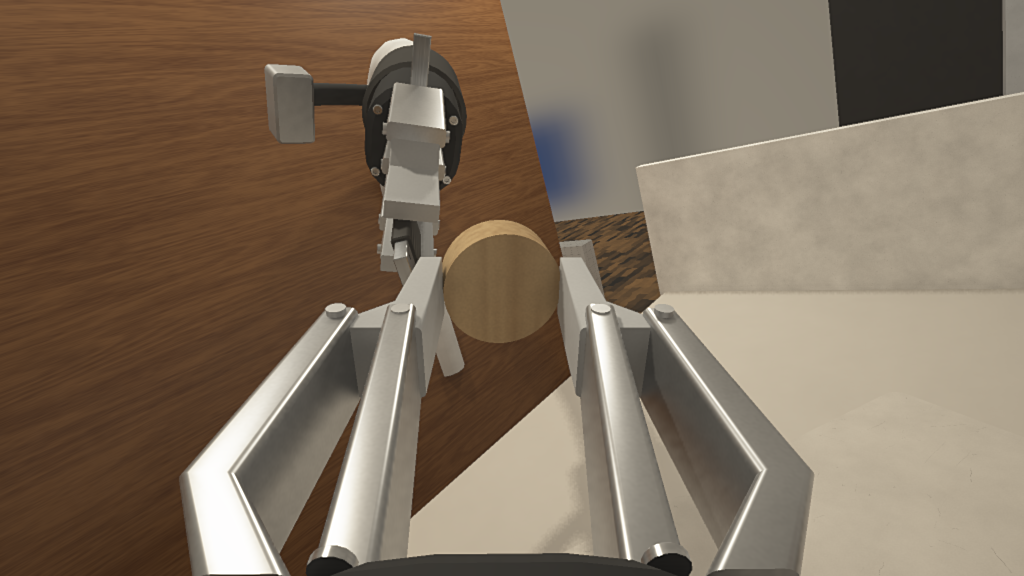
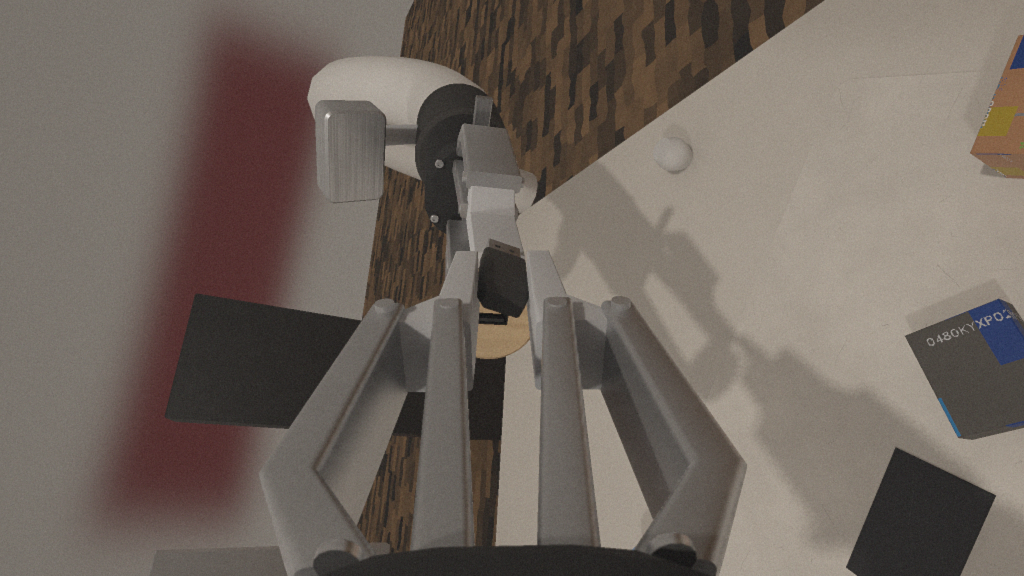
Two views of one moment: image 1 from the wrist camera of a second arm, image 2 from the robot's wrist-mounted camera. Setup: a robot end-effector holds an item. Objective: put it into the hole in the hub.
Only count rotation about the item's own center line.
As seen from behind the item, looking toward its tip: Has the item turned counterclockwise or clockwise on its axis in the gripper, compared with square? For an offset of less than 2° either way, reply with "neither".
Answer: clockwise
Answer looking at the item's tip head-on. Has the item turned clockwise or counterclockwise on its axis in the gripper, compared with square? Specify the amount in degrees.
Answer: 20° counterclockwise
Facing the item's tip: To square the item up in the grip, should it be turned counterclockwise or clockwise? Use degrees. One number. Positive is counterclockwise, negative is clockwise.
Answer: -20
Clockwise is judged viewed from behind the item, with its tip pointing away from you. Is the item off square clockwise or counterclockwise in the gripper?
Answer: clockwise
